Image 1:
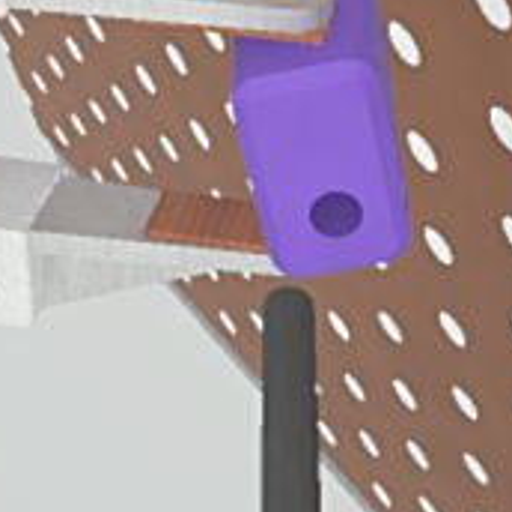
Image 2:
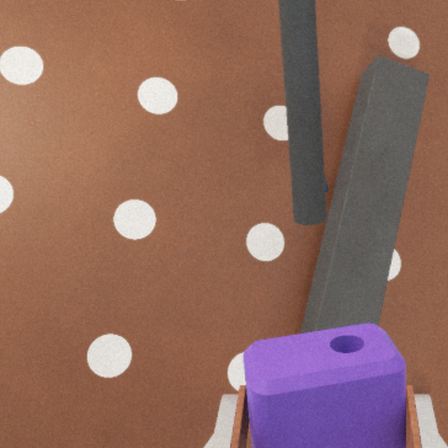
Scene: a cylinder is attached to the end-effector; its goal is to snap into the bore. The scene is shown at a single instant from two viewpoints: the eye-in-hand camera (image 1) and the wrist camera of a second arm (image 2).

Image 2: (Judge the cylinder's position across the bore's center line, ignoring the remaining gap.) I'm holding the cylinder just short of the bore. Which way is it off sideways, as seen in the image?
Left.

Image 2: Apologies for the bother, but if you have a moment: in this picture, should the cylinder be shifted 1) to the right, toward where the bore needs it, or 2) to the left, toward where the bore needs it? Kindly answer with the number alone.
1

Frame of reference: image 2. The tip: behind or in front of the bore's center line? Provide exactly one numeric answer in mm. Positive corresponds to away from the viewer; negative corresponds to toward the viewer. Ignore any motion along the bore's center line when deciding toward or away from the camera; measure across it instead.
-6.5

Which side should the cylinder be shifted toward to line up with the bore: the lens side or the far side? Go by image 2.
the far side
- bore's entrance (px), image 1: x=336, y=214
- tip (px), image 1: x=288, y=307
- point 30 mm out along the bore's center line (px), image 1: x=344, y=350
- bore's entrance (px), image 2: x=347, y=343
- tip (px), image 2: x=310, y=219
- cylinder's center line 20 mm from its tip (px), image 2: x=303, y=108
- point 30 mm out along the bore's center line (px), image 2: x=340, y=203
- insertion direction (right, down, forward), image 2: [0.05, 0.94, 0.33]
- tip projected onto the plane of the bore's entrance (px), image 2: x=319, y=362
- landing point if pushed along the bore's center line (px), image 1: x=286, y=177
